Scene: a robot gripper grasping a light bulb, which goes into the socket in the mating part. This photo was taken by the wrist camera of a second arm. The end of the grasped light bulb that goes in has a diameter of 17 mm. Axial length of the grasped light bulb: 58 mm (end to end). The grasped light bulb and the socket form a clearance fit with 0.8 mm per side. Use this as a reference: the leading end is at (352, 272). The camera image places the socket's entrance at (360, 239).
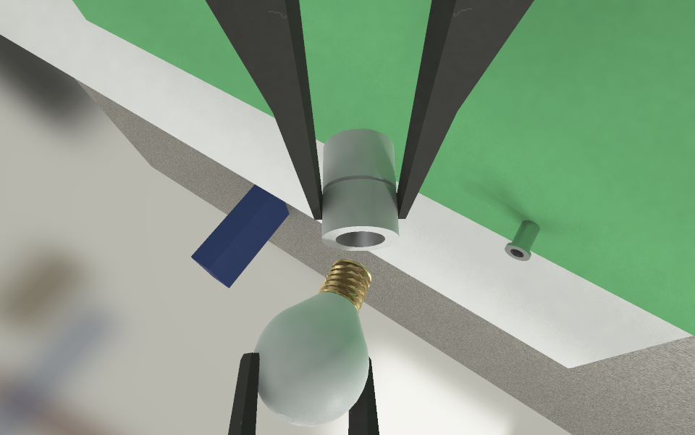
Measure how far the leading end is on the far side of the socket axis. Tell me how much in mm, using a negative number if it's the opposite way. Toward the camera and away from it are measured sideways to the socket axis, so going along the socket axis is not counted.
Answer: 12.3
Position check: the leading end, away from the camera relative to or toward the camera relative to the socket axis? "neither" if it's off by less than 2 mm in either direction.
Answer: Away
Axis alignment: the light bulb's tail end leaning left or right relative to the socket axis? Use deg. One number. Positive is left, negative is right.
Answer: 20.4
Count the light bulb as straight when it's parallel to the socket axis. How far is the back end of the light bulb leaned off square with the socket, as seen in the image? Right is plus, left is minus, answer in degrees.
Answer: -20.4°
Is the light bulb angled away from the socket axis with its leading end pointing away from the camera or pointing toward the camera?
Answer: Away
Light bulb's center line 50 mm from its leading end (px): (296, 393)
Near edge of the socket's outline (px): (360, 231)
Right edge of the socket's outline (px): (385, 239)
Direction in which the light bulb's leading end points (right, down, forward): [0.35, -0.65, 0.67]
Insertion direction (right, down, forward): [-0.01, -0.93, 0.37]
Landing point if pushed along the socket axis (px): (352, 249)
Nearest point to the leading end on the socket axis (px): (360, 264)
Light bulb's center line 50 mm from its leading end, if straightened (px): (354, 413)
